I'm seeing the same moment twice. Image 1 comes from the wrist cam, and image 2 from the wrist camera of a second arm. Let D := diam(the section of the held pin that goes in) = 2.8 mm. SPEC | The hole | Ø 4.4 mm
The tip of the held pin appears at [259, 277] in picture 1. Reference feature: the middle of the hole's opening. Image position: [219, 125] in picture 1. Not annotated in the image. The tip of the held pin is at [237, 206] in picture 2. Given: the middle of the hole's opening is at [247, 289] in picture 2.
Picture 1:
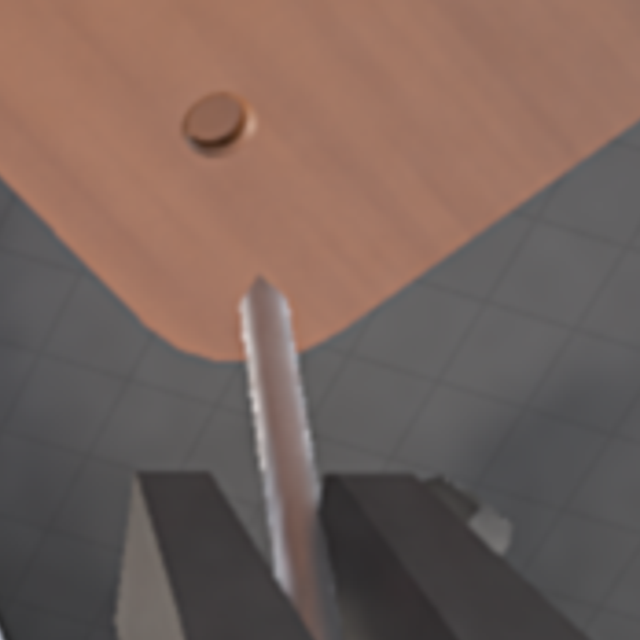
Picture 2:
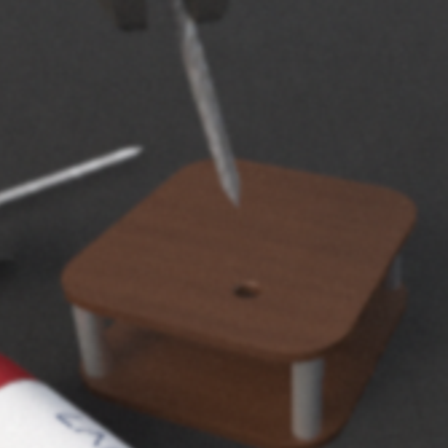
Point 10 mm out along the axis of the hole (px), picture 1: [259, 184]
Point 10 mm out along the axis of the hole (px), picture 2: [245, 240]
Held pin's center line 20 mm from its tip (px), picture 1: [282, 432]

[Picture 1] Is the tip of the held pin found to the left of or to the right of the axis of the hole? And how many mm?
Left, 2.0 mm

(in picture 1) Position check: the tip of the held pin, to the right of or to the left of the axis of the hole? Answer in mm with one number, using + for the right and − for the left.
-2.0

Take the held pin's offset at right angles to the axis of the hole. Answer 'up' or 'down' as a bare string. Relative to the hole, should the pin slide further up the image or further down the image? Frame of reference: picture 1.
up
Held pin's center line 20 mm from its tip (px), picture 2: [203, 90]
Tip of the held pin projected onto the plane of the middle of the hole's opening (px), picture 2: [241, 301]
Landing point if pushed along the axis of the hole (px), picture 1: [185, 160]

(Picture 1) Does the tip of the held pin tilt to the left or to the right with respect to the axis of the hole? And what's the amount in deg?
Right, 13°

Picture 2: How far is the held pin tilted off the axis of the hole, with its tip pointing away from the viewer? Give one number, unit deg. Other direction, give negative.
4

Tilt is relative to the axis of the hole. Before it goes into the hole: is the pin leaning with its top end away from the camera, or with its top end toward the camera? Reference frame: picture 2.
toward
